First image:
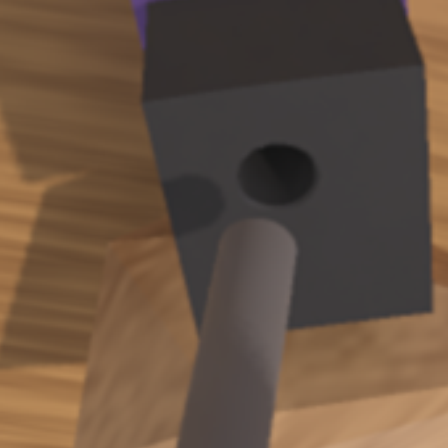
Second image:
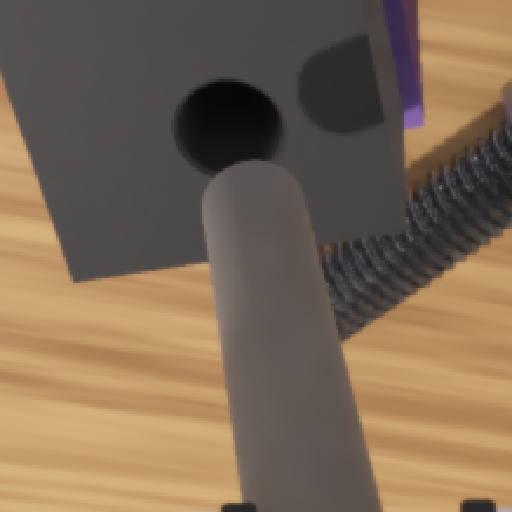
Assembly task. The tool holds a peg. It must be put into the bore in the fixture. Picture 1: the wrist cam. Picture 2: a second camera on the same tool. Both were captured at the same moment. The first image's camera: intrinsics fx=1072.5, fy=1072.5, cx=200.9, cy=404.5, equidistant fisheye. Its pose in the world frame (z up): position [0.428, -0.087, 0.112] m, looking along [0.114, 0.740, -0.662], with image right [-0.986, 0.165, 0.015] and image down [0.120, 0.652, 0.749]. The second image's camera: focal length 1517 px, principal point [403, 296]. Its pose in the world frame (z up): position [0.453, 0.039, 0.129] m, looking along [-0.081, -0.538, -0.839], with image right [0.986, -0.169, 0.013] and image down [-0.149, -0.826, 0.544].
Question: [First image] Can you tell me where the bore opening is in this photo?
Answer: [277, 177]
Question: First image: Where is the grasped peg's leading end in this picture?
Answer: [258, 248]
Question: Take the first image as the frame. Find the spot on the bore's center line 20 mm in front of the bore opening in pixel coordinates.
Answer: [290, 298]
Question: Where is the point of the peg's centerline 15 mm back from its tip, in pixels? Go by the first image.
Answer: [240, 350]
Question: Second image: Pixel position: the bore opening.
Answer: [230, 130]
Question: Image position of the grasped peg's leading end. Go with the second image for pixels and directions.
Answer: [253, 205]
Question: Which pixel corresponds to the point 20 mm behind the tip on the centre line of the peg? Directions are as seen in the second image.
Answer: [281, 353]
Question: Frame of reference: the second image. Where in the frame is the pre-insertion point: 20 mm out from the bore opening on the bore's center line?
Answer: [207, 253]
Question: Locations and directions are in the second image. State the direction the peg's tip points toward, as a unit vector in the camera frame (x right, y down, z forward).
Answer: [-0.18, -0.54, 0.82]
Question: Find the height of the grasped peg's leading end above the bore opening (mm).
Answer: 13
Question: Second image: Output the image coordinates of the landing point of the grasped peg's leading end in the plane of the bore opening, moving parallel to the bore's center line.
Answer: [263, 132]
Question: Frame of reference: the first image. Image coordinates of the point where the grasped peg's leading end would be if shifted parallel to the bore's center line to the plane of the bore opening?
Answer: [251, 176]
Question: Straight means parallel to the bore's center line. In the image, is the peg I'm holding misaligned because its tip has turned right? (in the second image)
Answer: No
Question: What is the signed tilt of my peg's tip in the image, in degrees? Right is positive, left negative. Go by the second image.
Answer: -9°
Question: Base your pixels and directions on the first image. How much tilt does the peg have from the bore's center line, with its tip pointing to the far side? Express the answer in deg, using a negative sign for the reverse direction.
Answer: 1
